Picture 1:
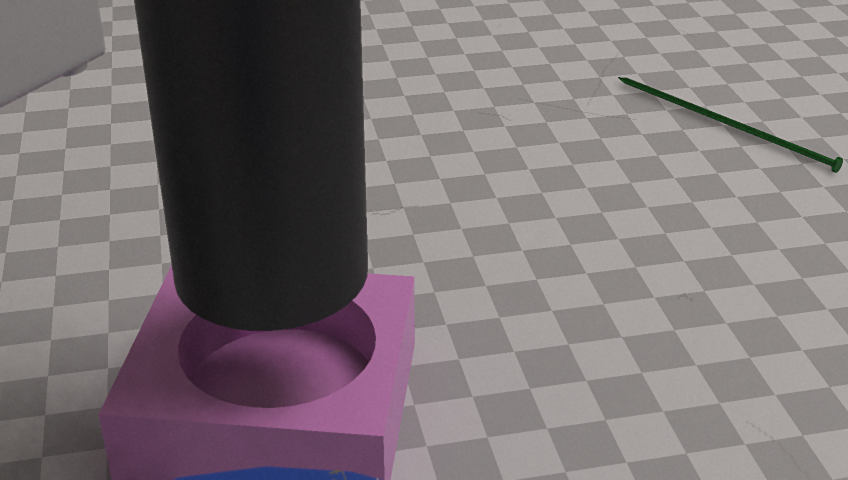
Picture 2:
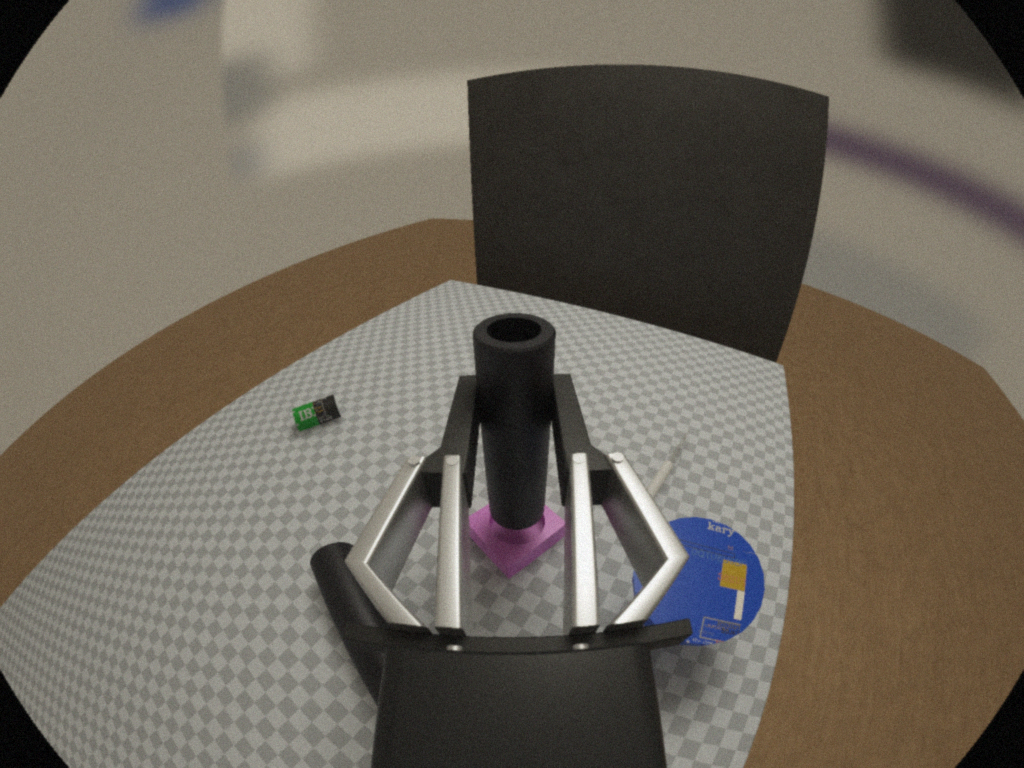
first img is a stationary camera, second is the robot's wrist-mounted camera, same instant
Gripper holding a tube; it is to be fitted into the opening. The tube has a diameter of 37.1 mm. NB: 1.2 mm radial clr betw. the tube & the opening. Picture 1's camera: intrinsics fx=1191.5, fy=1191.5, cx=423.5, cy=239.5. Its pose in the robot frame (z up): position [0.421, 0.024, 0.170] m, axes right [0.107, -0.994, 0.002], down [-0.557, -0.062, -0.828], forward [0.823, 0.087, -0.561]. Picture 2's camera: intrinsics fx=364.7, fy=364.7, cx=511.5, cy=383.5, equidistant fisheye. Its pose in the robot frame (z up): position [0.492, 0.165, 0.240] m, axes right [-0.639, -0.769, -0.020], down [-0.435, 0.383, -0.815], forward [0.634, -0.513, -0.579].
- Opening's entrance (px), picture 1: x=277, y=341
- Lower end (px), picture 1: x=271, y=271
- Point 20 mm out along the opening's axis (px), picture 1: x=270, y=259
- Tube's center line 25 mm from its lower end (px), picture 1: x=262, y=158
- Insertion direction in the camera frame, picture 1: [0.00, 0.83, 0.56]
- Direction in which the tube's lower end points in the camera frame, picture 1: [0.00, 0.83, 0.56]
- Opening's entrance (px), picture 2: x=517, y=520
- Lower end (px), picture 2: x=516, y=506
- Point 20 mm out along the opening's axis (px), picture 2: x=516, y=504
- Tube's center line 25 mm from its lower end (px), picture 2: x=516, y=483
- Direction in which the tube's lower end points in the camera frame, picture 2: [0.02, 0.82, 0.58]
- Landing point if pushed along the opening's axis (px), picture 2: x=517, y=520
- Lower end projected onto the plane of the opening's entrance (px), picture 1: x=277, y=341
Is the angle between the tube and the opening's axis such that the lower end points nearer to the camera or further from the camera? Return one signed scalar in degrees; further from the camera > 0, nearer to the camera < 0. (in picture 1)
0
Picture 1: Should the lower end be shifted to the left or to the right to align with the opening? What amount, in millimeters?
0 mm
